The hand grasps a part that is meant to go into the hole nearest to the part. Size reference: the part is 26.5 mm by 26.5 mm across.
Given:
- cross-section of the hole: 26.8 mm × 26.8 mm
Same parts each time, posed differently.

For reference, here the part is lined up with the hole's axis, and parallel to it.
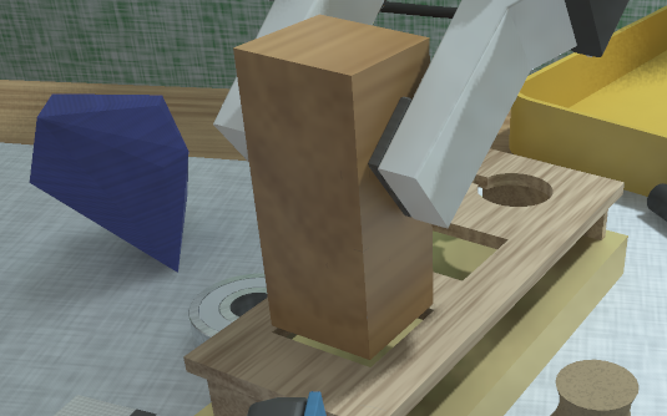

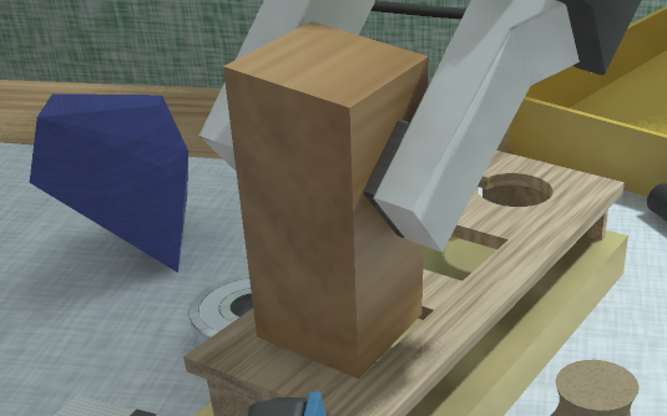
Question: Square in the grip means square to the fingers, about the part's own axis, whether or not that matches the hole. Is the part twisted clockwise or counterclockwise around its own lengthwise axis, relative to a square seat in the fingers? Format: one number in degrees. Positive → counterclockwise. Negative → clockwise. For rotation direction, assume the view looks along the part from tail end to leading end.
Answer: 0
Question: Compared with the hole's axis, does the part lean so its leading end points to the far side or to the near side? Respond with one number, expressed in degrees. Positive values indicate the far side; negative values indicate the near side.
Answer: 5
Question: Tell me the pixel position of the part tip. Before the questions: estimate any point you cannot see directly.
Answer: x=341, y=325

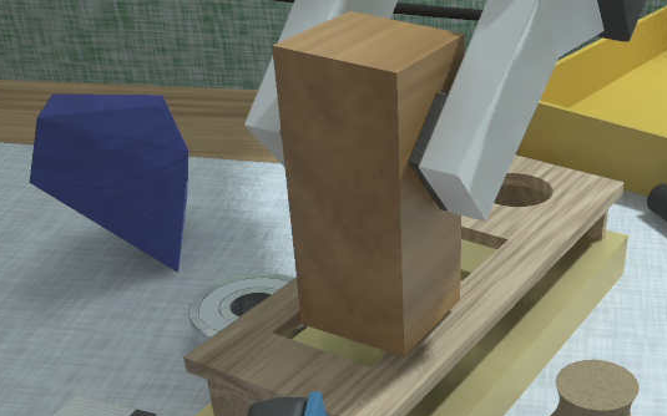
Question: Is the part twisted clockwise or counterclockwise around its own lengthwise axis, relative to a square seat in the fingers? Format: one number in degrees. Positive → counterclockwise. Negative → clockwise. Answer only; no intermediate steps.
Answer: 0
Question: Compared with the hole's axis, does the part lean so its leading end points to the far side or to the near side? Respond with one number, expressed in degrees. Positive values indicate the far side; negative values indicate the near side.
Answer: 0
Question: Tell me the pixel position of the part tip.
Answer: x=383, y=311

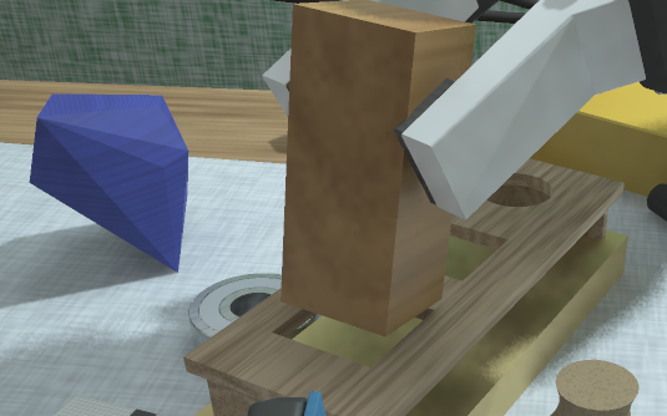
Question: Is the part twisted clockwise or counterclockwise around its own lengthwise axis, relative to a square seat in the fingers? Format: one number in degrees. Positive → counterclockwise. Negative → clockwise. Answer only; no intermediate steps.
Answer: 20
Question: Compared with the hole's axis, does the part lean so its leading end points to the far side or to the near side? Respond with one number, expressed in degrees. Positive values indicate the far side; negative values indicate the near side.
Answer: -8
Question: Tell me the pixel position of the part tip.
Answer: x=364, y=300

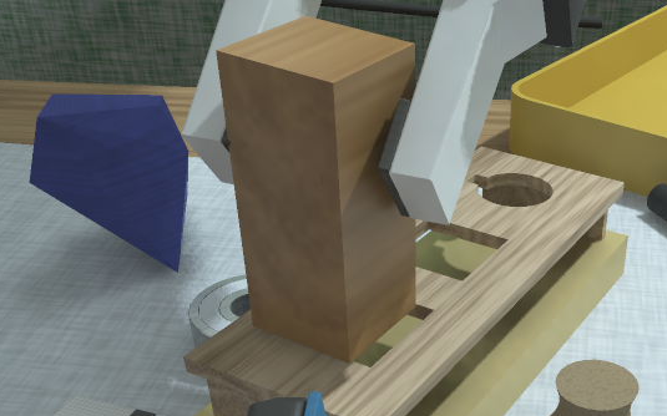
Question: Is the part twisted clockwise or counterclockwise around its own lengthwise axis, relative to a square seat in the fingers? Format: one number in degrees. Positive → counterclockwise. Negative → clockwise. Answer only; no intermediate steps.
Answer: -13
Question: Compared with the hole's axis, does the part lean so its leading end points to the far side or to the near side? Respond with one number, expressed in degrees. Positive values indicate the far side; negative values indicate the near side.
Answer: 1
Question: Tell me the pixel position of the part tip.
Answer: x=336, y=315
